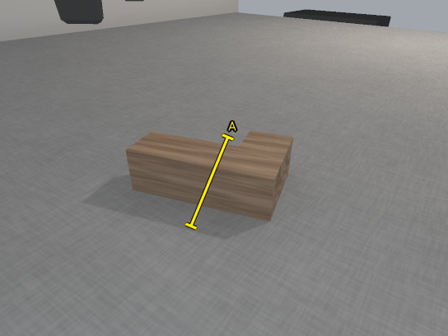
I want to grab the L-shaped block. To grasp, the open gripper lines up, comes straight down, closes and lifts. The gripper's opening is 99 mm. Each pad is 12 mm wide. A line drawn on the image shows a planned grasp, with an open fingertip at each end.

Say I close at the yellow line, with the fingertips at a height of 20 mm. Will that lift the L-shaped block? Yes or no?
Yes
